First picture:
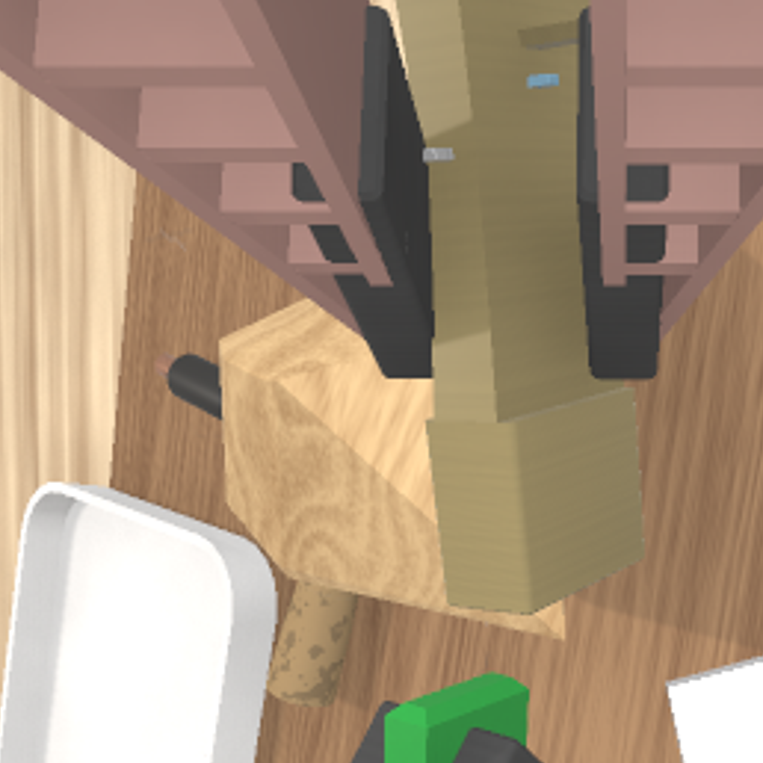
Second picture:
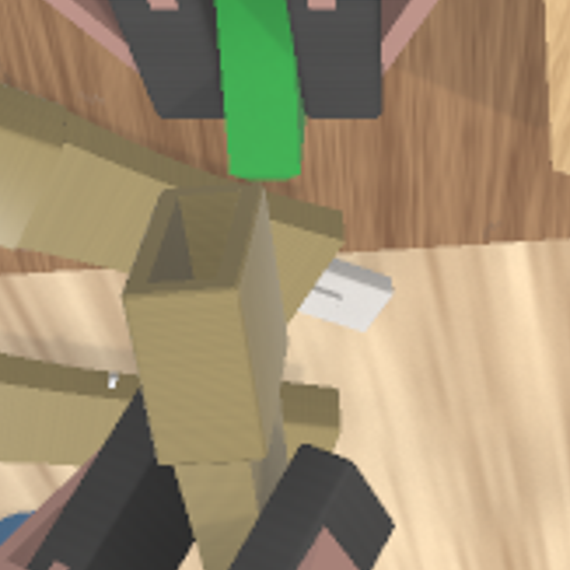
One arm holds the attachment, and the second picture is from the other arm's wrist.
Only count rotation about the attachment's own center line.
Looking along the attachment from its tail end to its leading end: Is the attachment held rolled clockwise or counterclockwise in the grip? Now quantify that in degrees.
30.7° clockwise
